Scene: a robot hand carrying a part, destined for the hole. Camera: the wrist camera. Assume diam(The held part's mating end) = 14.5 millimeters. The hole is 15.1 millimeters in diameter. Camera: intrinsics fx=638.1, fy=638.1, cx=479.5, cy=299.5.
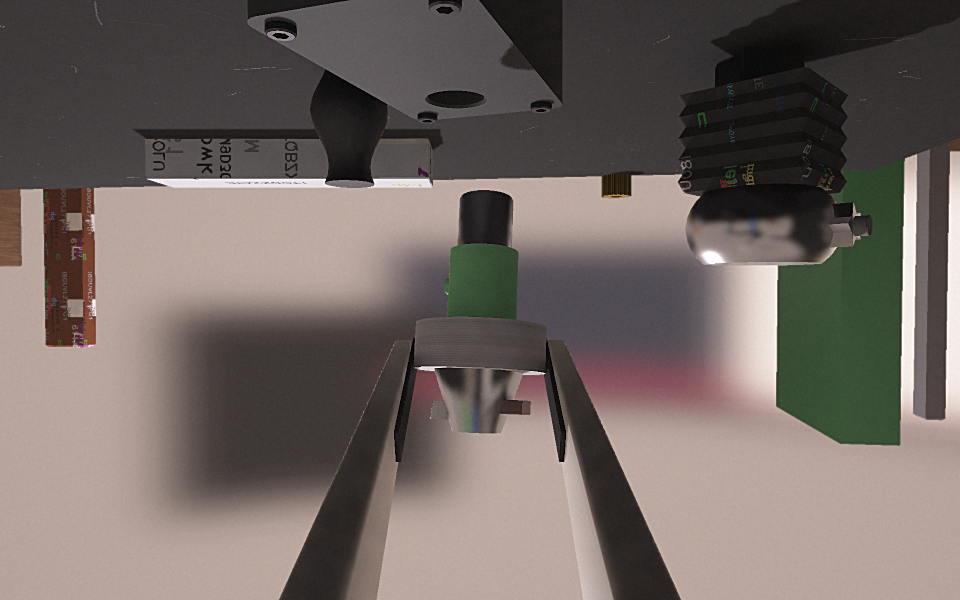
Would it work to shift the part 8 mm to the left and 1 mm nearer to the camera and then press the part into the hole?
Not yet. Tilt the part's tail end 3 degrees to the right and 10 degrees further from the camera, pivoting on its leading end. Then make that move, and push it straight in.
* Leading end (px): [486, 198]
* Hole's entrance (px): [456, 99]
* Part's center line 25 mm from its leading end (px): [482, 289]
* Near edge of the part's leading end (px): [487, 190]
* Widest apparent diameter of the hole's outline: 56 px
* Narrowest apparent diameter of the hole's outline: 16 px
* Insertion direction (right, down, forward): [0.00, -1.00, -0.02]
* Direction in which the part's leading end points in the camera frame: [0.04, -0.99, 0.16]
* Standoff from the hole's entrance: 26 mm
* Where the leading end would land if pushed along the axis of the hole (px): [486, 100]
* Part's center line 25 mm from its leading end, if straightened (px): [486, 291]
